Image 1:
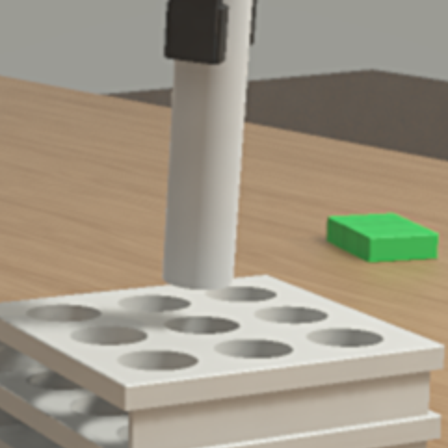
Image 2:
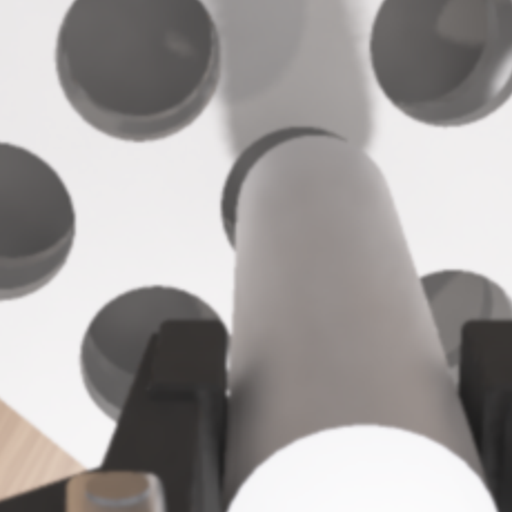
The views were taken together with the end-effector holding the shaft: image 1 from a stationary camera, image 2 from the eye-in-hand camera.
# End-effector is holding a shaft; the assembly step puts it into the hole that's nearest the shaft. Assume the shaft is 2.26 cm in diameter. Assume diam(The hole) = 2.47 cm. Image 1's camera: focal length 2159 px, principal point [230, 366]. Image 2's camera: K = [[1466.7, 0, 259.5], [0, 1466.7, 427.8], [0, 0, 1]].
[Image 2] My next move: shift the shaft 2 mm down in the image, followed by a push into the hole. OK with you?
No. Swing the shaft's rear end 4 degrees right and 4 degrees up in the image, pivoting on its tip. Then make that move, and push it straight in.
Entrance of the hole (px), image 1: [201, 325]
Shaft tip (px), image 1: [197, 279]
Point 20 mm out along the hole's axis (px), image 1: [203, 264]
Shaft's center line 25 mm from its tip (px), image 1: [202, 203]
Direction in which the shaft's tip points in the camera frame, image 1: [-0.06, 0.94, 0.35]
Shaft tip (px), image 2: [315, 213]
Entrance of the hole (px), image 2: [300, 207]
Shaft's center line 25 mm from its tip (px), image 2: [322, 264]
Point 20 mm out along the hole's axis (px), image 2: [314, 234]
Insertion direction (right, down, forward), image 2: [-0.08, -0.33, 0.94]
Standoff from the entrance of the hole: 15 mm
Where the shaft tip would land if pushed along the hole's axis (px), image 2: [304, 194]
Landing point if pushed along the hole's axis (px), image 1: [196, 324]
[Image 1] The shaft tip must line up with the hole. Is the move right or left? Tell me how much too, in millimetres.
Right, 2 mm
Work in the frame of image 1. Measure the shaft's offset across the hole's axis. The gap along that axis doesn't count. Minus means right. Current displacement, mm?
2 mm
